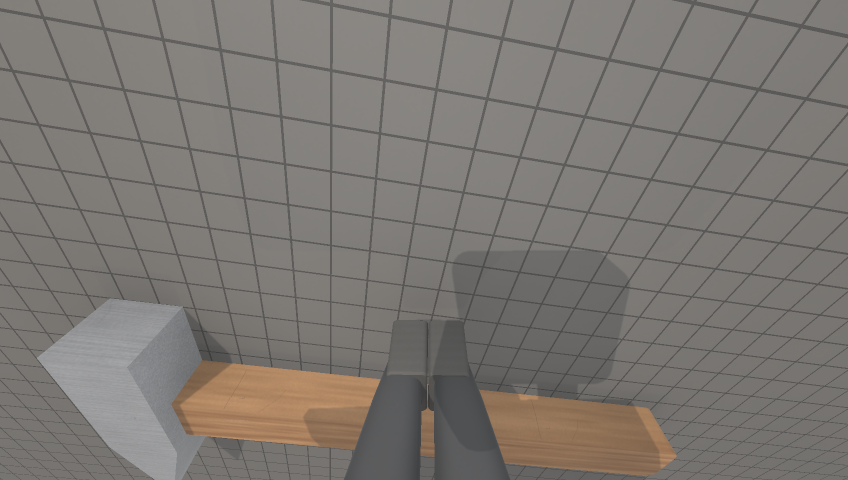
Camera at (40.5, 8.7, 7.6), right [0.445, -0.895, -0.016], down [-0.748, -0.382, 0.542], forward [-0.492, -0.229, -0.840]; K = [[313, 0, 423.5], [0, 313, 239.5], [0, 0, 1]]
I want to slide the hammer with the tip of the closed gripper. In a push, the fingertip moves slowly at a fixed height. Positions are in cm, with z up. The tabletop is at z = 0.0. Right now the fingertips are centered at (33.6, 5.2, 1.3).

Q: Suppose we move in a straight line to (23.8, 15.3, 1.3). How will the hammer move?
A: It slides, and turns counterclockwise by about 30° (seen from above).

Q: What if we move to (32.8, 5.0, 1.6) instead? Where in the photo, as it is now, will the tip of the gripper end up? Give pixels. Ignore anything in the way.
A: (421, 363)

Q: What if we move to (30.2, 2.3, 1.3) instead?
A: (455, 417)

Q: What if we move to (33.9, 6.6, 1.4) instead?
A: (389, 319)

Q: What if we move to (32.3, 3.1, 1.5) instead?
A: (466, 386)
